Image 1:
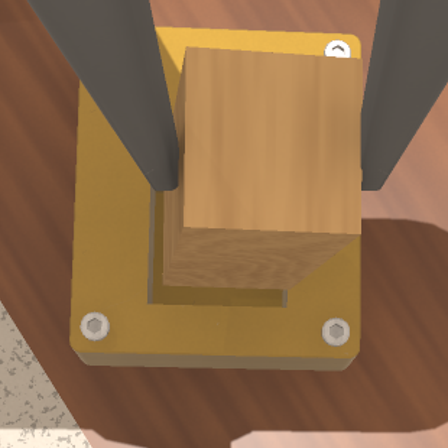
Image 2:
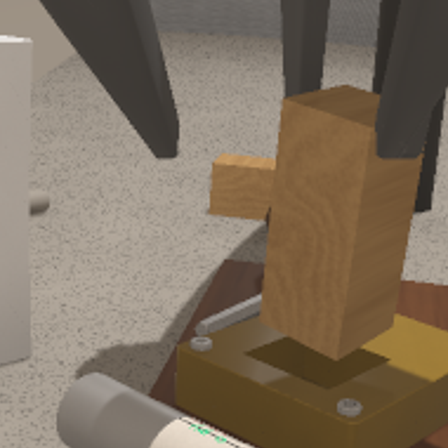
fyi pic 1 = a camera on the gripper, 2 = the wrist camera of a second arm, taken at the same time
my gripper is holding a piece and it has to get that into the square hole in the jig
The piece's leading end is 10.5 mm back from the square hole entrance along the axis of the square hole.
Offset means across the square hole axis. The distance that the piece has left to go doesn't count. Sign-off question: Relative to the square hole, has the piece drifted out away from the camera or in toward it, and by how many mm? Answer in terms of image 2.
In toward the camera, 1.1 mm

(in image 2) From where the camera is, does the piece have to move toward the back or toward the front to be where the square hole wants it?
back

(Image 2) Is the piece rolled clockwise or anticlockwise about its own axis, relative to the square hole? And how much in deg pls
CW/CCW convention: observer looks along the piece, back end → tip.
anticlockwise, 0.7°

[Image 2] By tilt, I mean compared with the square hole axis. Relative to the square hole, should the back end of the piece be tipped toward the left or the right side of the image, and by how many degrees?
Toward the left side, 1.6 degrees

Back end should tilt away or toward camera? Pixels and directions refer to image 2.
away

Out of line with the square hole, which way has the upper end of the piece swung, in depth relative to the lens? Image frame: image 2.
Toward the lens

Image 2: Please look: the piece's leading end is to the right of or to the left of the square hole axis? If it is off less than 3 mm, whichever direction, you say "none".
none

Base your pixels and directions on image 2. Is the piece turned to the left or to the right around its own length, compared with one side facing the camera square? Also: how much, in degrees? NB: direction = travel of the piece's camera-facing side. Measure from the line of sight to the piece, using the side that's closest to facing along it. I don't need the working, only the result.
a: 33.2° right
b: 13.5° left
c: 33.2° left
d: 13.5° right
c
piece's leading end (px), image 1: (227, 224)
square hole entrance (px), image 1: (218, 237)
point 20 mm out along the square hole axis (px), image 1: (218, 209)
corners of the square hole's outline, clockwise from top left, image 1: (150, 168), (288, 173), (287, 307), (147, 304)
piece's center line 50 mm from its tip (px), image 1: (261, 164)
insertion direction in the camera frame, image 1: [-0.05, 0.12, 0.99]
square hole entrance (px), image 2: (317, 356)
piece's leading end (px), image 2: (326, 324)
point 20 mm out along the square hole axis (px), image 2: (324, 290)
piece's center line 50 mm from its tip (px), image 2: (350, 154)
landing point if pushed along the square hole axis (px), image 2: (322, 358)
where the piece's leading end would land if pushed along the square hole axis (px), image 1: (227, 238)

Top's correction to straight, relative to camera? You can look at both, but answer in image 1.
5.6° away from the camera.

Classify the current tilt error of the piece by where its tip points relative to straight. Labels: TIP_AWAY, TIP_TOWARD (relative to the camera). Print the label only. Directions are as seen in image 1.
TIP_AWAY
